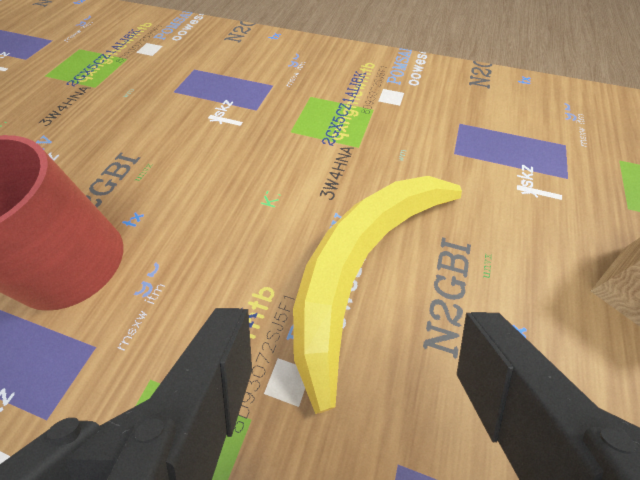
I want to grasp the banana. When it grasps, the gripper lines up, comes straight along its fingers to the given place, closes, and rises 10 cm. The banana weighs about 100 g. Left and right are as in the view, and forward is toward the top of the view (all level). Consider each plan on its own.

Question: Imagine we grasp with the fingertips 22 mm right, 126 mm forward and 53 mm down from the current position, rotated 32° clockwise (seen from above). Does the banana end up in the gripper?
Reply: No.

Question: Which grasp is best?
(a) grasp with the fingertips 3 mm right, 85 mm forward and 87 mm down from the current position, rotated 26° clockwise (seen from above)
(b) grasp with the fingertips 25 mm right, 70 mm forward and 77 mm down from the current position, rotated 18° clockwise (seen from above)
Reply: (a)

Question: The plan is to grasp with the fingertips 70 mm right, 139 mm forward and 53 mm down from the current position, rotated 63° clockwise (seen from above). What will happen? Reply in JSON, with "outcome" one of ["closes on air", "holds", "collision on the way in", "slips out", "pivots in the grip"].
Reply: {"outcome": "closes on air"}

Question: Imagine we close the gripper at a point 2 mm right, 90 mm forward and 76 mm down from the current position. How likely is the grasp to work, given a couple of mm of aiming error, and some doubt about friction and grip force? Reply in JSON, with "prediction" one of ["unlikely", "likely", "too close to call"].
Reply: {"prediction": "too close to call"}
